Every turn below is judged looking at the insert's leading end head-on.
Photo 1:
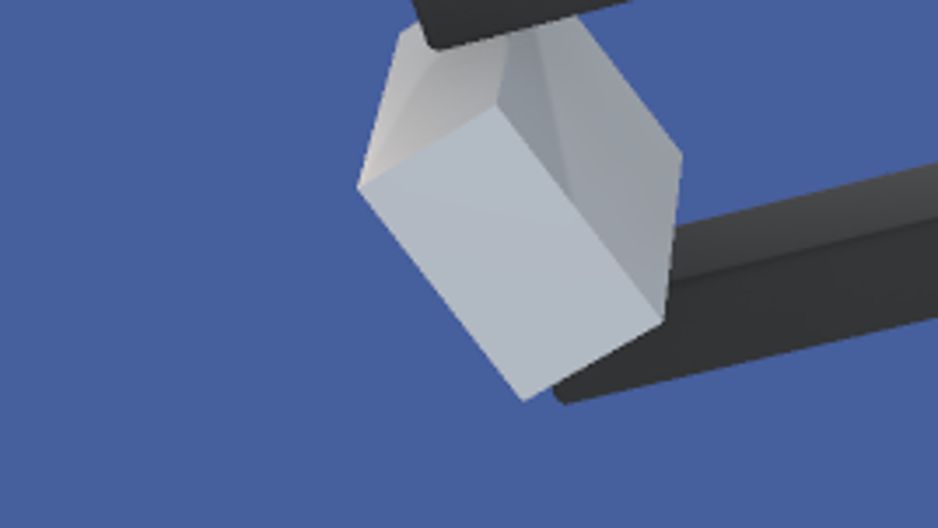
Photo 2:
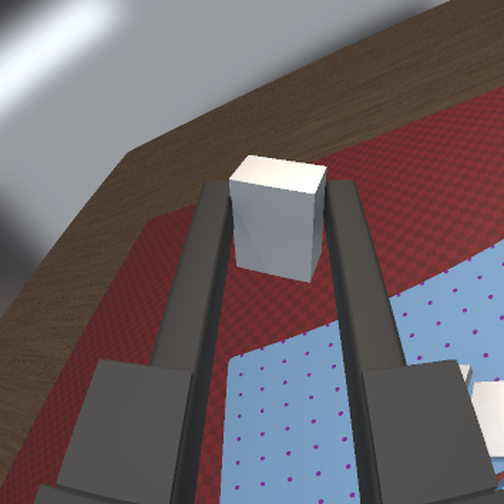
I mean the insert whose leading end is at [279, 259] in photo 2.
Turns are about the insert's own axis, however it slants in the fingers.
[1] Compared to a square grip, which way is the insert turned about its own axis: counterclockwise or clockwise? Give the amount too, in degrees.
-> counterclockwise, 18°
